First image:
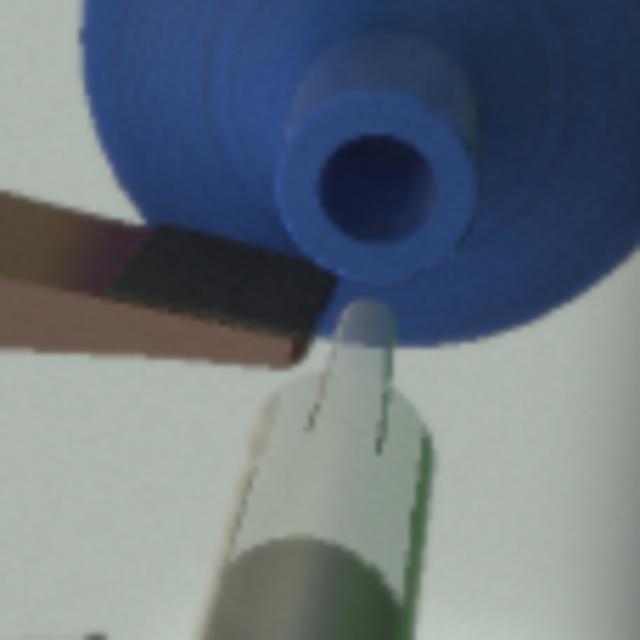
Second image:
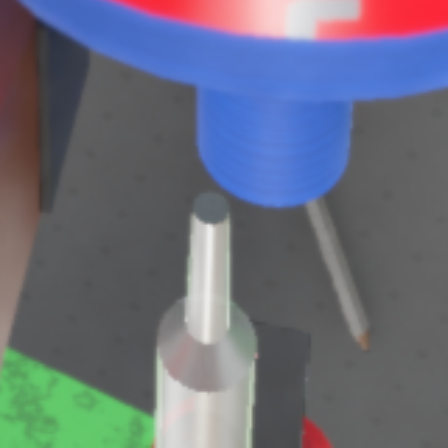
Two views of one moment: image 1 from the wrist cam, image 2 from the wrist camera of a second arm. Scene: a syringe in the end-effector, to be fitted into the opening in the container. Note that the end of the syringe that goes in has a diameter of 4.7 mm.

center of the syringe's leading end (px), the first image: (368, 324)
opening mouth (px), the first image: (377, 190)
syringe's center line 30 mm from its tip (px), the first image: (323, 542)
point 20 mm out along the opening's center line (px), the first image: (366, 292)
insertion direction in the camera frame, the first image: [0.20, -0.25, 0.95]
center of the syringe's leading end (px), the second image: (211, 208)
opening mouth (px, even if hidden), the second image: (272, 140)
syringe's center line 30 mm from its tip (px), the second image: (204, 406)
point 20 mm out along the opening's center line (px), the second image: (267, 280)
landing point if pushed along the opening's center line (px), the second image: (212, 130)
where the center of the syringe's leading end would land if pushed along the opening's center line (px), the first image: (373, 267)
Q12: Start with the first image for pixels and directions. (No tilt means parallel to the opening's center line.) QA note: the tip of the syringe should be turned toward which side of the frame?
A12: Left
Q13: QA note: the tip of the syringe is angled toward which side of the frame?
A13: Right
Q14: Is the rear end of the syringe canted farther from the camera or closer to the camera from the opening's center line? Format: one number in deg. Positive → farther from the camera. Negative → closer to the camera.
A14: 1
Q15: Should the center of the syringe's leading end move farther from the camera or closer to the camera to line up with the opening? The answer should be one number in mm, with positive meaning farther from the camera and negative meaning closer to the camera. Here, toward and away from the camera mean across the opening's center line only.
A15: -6.0
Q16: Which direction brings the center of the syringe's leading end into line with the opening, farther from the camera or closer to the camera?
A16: closer
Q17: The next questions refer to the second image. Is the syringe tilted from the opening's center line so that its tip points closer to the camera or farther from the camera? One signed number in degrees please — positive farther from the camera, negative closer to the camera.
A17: 2
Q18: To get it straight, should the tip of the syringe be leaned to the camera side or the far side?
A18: Lean it 2° to the camera side.
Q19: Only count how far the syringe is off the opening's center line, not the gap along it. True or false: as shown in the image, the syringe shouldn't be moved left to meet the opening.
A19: True
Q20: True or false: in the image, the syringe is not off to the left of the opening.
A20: False
